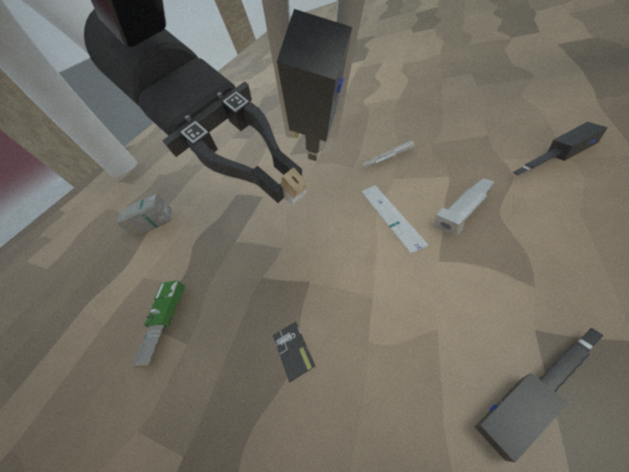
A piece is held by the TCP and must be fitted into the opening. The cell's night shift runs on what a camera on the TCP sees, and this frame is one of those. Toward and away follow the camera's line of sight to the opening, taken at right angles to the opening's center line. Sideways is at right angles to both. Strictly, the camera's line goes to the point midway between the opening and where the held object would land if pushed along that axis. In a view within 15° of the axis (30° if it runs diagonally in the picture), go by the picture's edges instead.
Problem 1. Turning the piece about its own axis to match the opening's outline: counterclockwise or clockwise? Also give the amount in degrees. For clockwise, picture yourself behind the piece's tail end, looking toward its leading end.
Unclear from this view: probably between 38° clockwise and 8° clockwise. I'd look again from closer, or from another side.
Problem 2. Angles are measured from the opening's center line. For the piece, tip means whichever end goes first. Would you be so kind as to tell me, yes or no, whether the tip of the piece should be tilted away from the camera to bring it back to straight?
No
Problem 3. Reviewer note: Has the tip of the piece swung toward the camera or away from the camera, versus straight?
The tip has swung 9° away from the camera.
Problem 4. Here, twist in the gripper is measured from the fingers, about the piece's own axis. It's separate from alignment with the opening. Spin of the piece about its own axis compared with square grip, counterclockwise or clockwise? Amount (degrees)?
Can't tell exactly from this view: probably between 34° clockwise and 4° clockwise. A closer look or another angle would help.
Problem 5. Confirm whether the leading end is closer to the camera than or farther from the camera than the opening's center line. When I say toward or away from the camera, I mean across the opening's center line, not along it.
farther
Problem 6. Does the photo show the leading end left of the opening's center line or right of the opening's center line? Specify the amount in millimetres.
right, 5 mm
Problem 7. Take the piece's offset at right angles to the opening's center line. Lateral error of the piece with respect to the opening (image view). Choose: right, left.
Right
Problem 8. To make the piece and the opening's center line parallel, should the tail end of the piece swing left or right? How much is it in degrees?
right, 8°
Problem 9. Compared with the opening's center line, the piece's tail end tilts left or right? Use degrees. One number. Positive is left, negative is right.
8
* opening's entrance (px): (295, 179)
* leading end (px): (312, 159)
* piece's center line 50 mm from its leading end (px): (313, 121)
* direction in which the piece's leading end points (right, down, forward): [-0.02, 0.04, 1.00]
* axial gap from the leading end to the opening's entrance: 21 mm
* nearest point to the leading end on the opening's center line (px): (299, 168)
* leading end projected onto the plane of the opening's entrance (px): (306, 171)
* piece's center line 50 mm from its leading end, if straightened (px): (334, 112)
